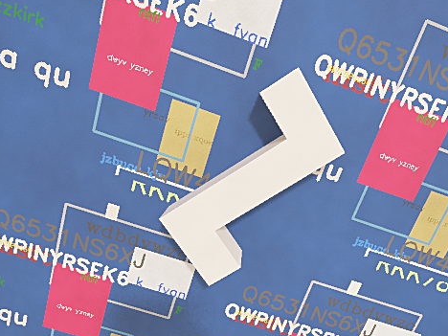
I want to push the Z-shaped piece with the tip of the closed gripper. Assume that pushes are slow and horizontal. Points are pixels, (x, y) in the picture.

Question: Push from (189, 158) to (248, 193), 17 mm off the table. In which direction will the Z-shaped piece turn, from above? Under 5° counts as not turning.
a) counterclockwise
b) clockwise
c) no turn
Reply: a
